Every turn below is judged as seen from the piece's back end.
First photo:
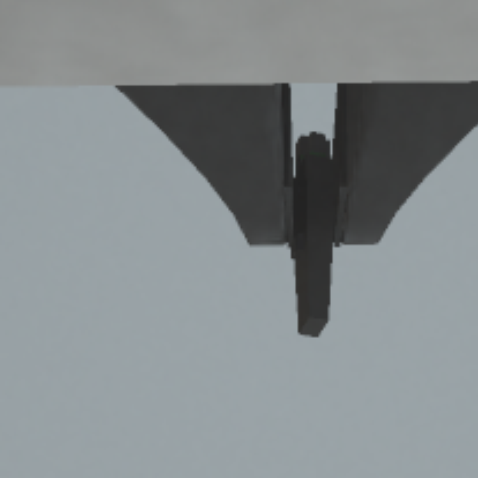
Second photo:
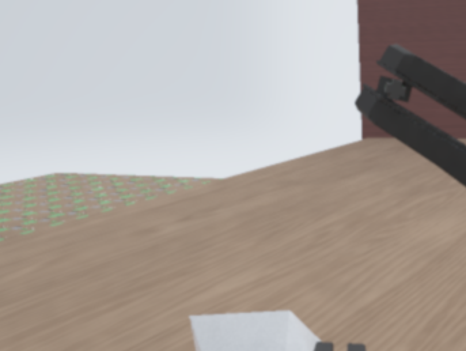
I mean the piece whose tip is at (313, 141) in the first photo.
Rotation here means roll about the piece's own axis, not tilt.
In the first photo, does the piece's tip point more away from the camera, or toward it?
Away

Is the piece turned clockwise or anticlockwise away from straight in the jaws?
Clockwise
